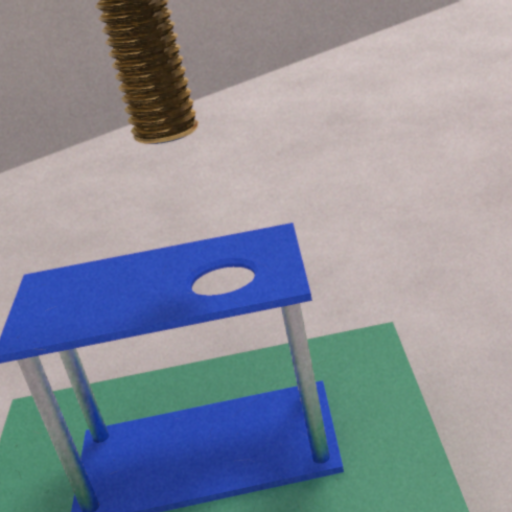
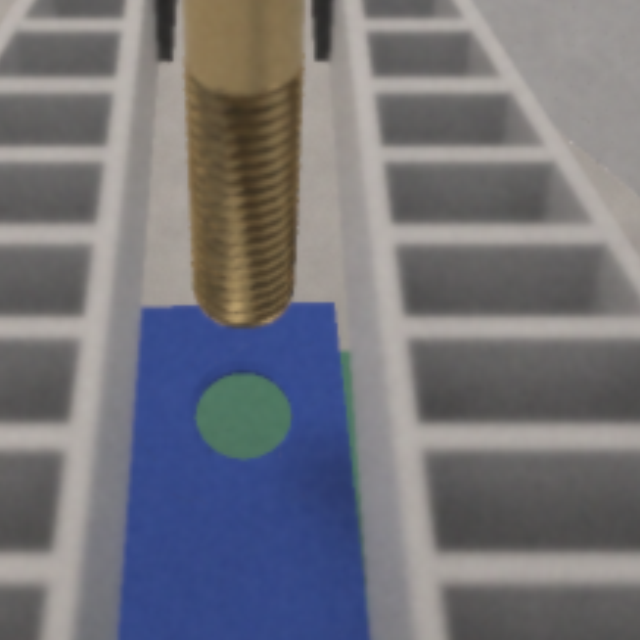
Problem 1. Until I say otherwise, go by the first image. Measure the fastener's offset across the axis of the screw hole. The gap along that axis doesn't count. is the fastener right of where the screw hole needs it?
no

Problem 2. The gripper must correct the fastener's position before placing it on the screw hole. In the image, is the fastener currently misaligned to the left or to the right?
To the left

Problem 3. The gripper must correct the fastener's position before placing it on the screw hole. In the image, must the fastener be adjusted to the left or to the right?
To the right
